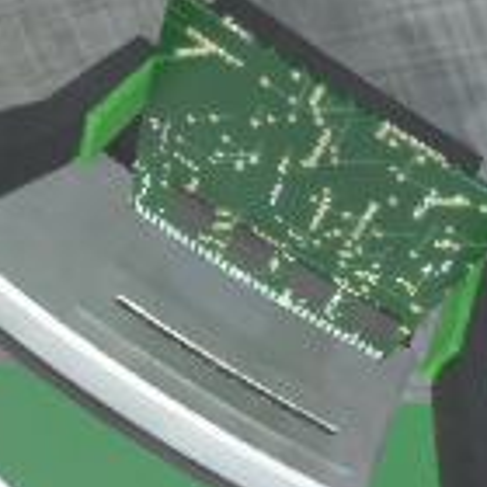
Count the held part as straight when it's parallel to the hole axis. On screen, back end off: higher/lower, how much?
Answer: Lower, 8°
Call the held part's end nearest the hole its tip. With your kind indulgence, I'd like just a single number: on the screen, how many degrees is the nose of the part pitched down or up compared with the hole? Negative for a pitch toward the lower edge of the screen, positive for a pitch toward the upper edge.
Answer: +8°
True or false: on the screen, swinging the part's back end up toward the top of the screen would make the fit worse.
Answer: False
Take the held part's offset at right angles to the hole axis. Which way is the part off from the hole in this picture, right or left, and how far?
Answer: Left, 2.3 mm
